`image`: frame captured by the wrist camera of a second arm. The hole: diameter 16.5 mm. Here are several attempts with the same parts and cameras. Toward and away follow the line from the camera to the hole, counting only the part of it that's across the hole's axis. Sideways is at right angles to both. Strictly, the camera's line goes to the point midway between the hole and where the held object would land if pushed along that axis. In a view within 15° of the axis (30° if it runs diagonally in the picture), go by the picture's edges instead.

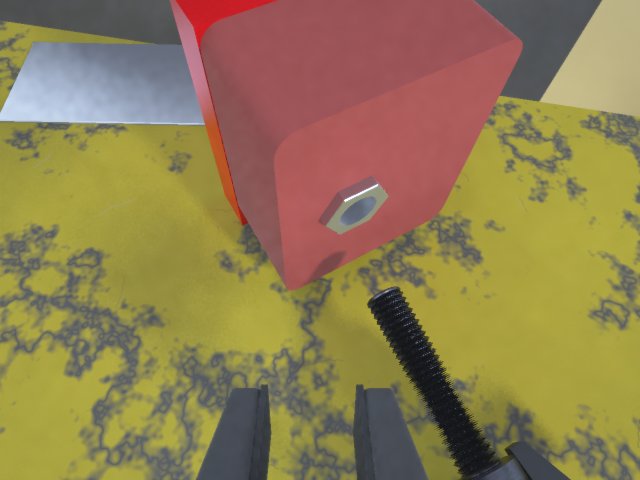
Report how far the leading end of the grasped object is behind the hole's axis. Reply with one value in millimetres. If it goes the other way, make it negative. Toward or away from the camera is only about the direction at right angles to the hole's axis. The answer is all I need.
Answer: 27.2
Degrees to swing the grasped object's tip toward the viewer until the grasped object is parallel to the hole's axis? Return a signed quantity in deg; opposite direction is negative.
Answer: 2
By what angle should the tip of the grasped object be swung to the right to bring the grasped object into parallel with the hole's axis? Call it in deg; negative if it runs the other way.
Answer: -5
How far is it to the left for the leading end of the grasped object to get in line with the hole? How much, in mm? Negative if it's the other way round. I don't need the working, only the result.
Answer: -11.1
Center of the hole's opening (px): (358, 211)

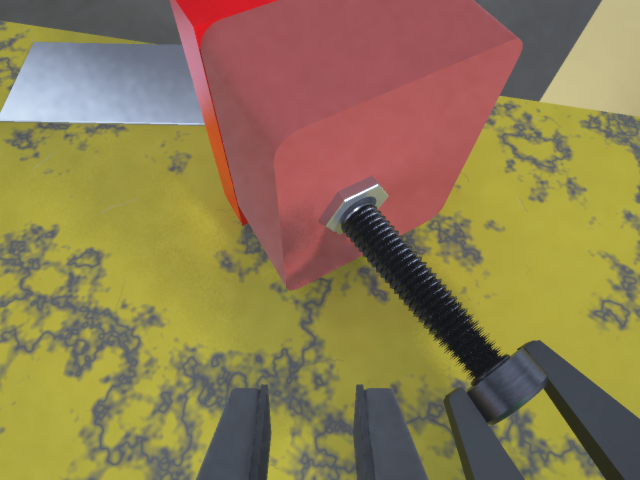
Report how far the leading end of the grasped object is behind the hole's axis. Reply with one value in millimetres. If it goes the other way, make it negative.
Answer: 0.7
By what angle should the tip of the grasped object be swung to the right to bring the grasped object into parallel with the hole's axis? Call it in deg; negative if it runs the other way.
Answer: 5
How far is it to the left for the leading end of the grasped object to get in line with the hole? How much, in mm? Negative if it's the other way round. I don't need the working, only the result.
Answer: -1.5
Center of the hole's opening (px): (358, 211)

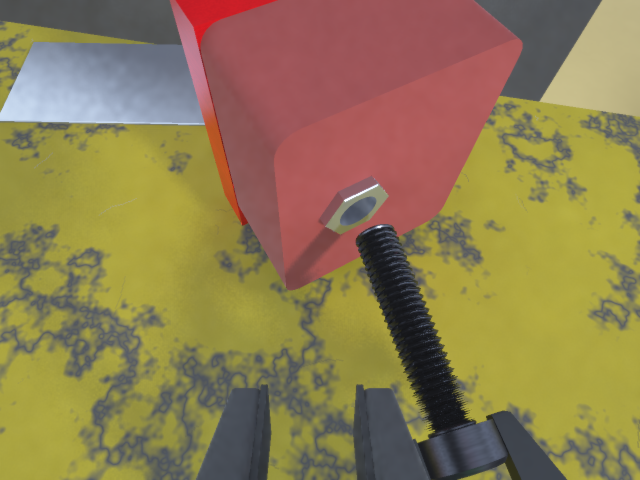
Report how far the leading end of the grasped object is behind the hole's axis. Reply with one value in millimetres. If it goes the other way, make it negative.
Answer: 2.4
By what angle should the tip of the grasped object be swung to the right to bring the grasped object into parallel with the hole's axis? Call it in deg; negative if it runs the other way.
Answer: -13
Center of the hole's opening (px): (358, 211)

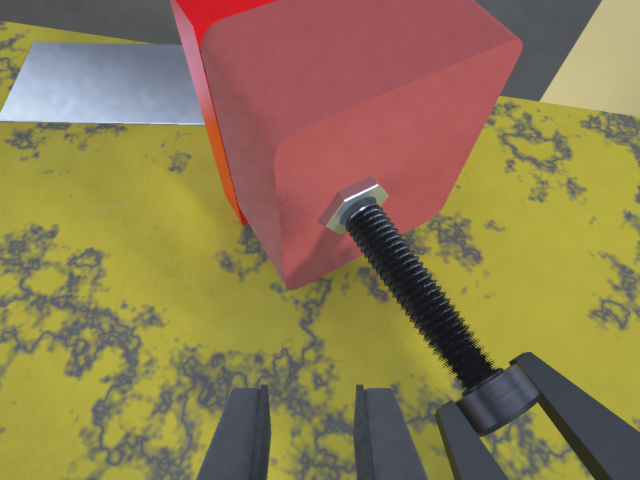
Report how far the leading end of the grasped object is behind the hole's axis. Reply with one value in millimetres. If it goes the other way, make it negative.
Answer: 0.0
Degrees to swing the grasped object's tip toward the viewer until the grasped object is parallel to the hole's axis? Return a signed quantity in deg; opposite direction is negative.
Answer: 0
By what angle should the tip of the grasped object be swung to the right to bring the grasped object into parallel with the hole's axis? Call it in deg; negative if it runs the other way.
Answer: 0
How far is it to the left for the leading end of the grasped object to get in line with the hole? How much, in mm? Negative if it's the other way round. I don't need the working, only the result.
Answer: 0.0
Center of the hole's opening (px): (358, 211)

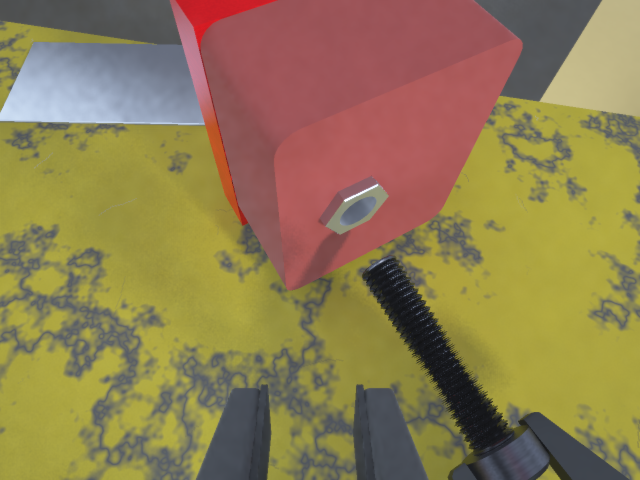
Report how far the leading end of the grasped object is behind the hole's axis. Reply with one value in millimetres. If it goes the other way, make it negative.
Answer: 10.5
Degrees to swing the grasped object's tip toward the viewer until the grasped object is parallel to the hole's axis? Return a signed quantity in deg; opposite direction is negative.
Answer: -1
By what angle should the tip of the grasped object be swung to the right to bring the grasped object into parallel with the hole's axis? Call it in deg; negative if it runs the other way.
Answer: -2
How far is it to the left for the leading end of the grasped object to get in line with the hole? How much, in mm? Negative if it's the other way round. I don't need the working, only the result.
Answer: -5.9
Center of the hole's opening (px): (358, 211)

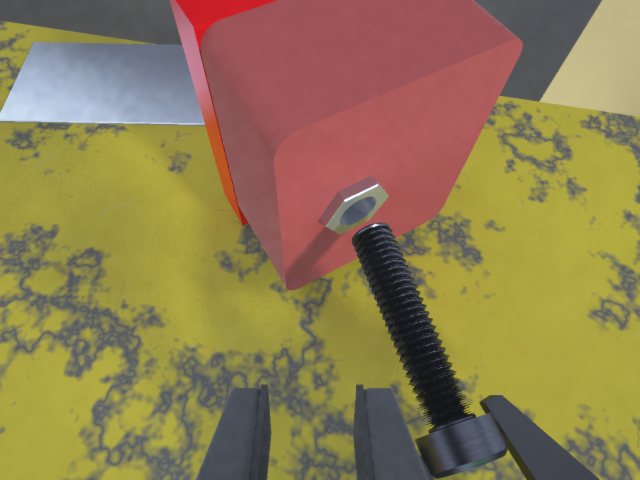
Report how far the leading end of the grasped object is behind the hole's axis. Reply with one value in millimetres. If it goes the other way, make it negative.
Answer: 3.2
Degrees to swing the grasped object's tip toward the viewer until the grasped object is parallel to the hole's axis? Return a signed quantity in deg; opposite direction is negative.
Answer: 6
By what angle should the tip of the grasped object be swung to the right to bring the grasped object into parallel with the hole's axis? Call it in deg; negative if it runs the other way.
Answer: -11
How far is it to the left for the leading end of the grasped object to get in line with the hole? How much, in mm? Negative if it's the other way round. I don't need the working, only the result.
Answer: -1.1
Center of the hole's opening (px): (358, 211)

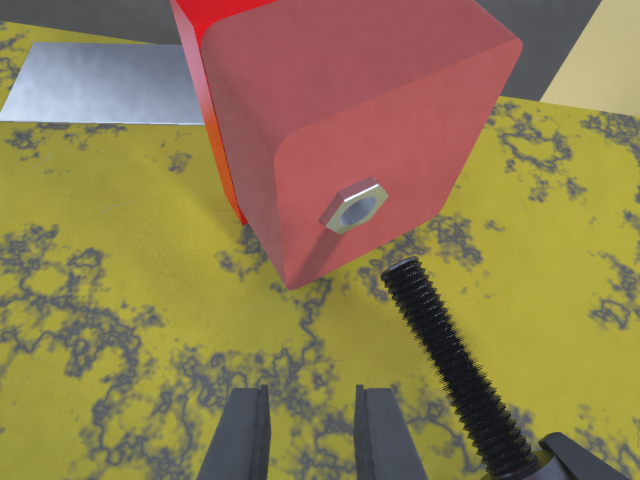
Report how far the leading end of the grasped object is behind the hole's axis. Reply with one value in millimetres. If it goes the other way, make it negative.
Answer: 0.0
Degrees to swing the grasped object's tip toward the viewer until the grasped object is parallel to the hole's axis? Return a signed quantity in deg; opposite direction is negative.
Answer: -3
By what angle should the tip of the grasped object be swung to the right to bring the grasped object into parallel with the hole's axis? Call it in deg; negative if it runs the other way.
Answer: -6
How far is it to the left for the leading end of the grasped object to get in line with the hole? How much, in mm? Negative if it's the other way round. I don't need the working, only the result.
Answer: 0.0
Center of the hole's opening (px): (358, 211)

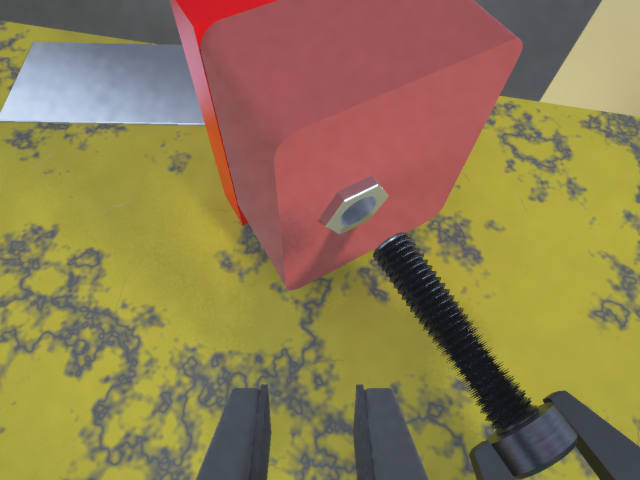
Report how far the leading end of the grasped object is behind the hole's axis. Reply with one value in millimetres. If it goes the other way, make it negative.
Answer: 4.1
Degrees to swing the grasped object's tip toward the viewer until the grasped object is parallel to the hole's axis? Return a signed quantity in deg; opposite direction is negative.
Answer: -1
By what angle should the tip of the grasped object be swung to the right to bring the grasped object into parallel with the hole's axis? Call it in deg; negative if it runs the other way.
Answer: -1
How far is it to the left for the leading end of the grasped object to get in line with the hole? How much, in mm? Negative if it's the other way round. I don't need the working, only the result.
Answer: 2.2
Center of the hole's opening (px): (358, 211)
